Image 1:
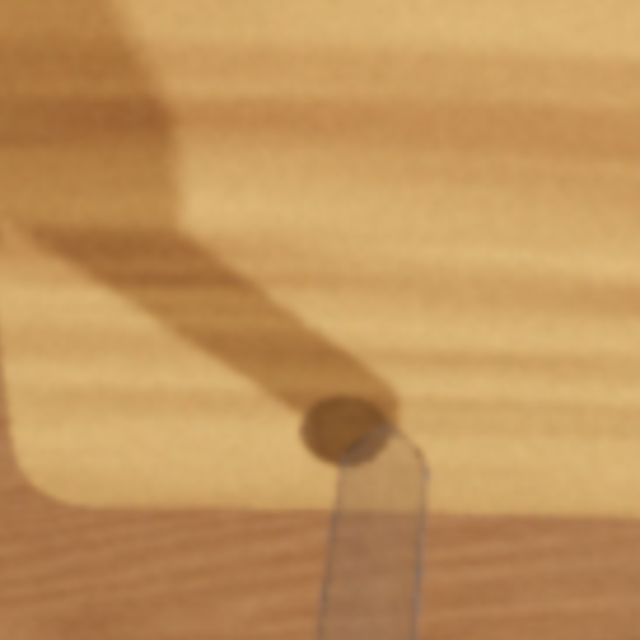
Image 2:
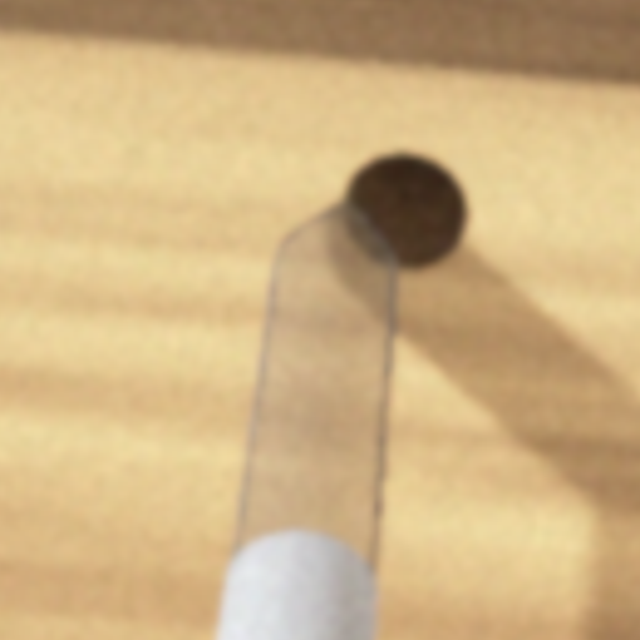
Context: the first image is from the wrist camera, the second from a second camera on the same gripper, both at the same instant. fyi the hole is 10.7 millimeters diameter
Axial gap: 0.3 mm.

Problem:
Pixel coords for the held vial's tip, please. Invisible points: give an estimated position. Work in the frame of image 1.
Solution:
(389, 430)
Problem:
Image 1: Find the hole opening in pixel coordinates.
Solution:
(344, 431)
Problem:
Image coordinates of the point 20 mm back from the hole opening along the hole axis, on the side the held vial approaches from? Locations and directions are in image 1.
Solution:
(339, 542)
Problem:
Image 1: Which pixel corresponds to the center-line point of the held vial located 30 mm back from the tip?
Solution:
(372, 581)
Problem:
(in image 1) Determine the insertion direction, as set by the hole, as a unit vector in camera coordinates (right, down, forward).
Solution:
[-0.04, -0.72, 0.70]
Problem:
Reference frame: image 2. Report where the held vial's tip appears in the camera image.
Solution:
(341, 214)
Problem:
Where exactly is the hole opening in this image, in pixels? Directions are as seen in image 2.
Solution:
(405, 212)
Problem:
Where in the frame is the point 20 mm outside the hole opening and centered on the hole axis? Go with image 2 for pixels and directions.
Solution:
(383, 326)
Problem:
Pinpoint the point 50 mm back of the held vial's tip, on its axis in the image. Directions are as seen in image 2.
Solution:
(300, 605)
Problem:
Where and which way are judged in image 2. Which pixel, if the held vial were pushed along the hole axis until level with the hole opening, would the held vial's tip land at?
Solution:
(342, 212)
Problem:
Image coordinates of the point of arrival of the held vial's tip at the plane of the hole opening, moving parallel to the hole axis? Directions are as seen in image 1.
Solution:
(389, 429)
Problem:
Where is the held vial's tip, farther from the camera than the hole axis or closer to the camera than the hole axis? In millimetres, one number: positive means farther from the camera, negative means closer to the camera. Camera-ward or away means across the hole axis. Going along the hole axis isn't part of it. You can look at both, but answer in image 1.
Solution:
-1
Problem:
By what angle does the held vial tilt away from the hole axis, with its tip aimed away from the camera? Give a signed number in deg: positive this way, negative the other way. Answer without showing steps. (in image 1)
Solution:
5
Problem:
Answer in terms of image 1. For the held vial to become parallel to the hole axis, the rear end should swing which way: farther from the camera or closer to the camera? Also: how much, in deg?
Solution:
farther, 5°
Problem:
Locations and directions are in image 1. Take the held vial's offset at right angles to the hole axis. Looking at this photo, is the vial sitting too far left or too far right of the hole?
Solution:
It's sitting too far right.
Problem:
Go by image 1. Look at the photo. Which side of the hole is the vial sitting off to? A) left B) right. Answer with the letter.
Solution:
B
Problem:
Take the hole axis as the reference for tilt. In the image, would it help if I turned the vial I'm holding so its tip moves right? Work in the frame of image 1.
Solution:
No
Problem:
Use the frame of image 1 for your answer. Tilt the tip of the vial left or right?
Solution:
Left
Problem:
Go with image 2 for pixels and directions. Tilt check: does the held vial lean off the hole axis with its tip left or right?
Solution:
left
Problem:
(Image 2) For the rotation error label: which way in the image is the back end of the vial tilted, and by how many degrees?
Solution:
Right, 4°
